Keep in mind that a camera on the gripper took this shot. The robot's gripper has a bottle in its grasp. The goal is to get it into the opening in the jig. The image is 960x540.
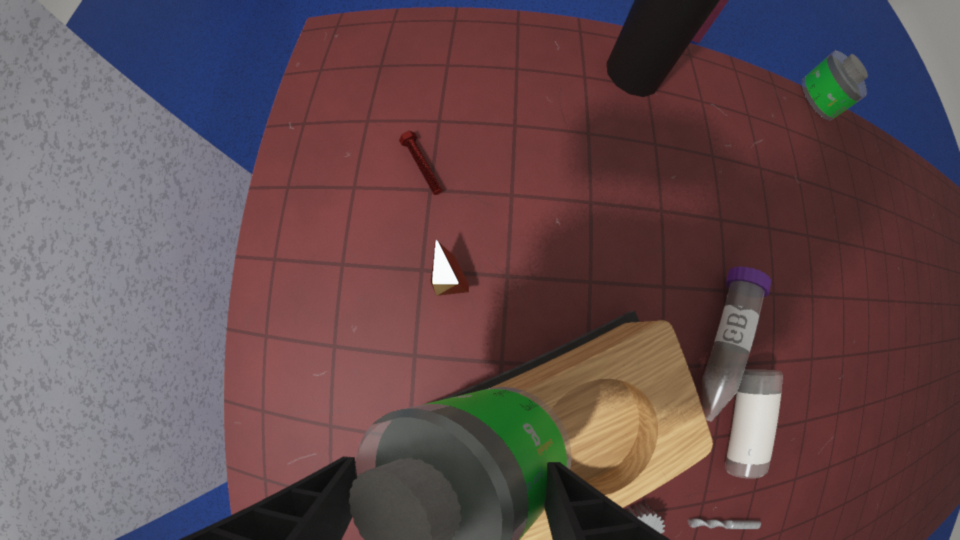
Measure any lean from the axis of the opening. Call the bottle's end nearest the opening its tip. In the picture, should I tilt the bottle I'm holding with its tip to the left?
Yes
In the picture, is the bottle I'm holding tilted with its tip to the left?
No
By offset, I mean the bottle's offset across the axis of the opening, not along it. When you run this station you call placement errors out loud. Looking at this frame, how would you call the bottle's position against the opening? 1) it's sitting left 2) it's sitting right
1
